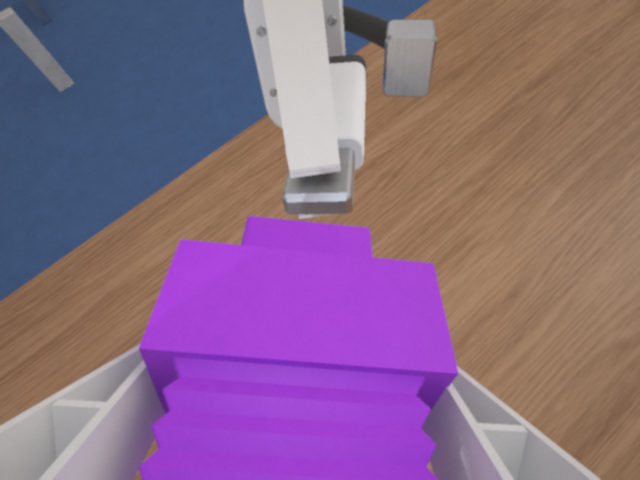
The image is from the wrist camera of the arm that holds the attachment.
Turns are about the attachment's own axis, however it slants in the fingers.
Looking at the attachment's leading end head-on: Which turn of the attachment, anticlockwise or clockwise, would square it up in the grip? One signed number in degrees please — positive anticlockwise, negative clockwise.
-2
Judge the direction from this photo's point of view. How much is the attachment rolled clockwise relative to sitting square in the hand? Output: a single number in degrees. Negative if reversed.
2
